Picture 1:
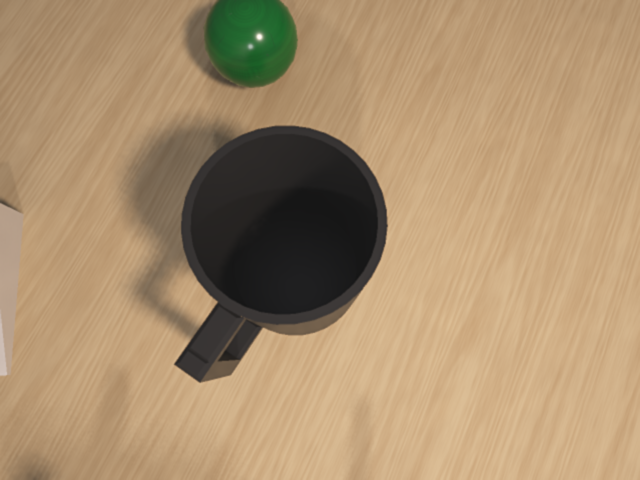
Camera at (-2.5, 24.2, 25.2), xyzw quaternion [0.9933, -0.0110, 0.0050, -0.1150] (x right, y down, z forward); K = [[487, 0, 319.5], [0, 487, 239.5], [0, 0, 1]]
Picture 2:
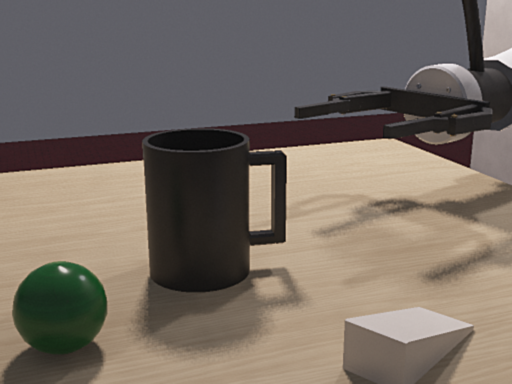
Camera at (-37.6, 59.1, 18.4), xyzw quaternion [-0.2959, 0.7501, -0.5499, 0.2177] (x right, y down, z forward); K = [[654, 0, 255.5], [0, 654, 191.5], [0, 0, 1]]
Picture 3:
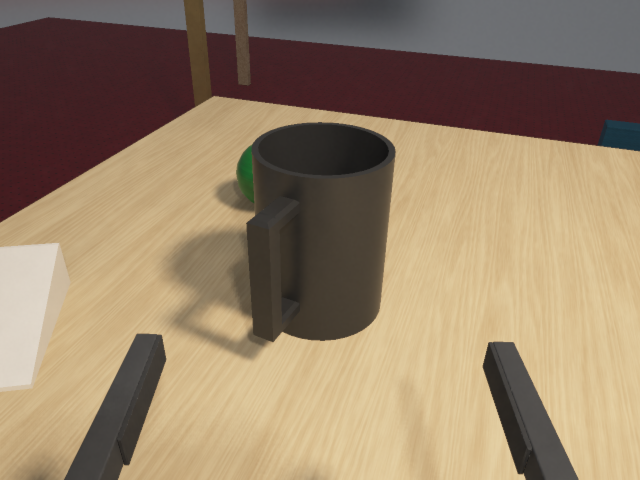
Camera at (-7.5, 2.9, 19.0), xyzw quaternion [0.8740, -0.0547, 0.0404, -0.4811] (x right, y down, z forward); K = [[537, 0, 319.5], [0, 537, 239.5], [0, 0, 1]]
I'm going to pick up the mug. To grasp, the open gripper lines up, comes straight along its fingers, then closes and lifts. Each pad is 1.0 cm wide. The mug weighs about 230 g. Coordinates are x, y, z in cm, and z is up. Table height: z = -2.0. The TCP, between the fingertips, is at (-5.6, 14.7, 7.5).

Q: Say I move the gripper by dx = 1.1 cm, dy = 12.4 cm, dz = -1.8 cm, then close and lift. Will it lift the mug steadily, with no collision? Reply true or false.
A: true

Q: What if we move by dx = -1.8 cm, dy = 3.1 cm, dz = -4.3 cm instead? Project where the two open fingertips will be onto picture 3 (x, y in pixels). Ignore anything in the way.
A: (140, 376) and (389, 381)

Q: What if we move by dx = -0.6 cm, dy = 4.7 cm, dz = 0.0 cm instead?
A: (161, 261) and (420, 267)

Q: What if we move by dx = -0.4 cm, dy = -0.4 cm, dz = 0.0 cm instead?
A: (151, 356) and (478, 363)

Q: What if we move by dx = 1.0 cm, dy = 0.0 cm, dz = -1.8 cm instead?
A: (204, 385) and (505, 392)
